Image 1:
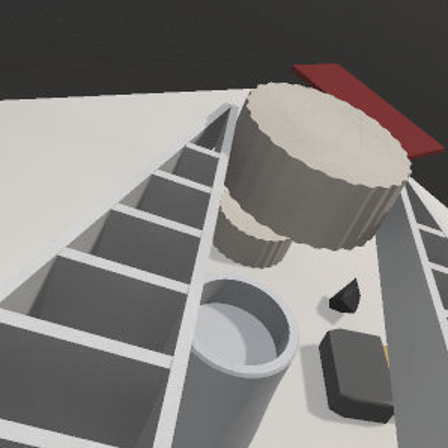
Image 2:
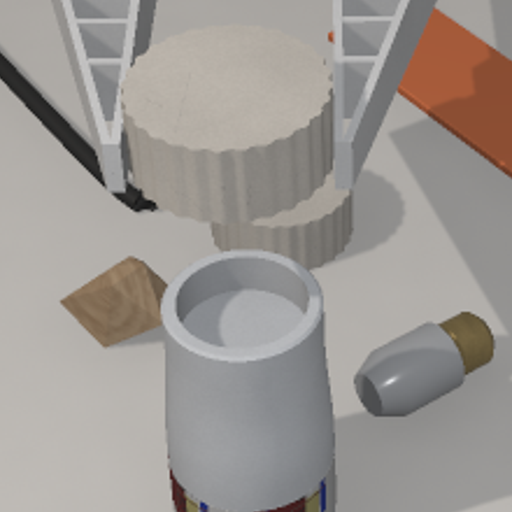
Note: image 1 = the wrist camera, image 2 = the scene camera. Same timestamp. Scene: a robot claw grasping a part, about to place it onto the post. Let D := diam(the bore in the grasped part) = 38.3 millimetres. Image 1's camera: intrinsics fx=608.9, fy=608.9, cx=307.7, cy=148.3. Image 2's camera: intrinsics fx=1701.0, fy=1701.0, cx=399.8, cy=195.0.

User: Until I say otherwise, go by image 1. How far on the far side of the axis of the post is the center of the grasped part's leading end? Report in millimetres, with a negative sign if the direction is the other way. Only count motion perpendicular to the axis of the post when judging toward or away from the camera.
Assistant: 3
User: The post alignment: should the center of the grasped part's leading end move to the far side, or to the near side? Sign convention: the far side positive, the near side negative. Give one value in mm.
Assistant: -3
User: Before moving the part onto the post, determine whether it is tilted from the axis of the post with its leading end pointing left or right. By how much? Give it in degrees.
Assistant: 0°
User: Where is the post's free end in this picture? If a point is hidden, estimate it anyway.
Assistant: (239,319)
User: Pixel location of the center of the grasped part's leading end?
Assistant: (300,190)
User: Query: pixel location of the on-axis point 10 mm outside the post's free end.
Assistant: (251,295)
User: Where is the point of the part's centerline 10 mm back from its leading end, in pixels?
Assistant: (316,159)
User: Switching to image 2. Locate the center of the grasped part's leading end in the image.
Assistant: (232,156)
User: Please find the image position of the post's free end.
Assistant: (242,301)
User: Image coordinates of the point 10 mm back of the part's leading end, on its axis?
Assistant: (229,118)
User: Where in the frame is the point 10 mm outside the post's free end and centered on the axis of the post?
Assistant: (240,268)
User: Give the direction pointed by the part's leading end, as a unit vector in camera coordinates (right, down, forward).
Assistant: [0.00, 0.76, 0.65]
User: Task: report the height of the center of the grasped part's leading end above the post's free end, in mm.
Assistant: 45
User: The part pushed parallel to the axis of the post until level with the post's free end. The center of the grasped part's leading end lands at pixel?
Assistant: (242,311)
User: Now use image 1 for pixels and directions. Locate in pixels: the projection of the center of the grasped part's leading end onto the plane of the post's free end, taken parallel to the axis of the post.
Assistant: (240,310)
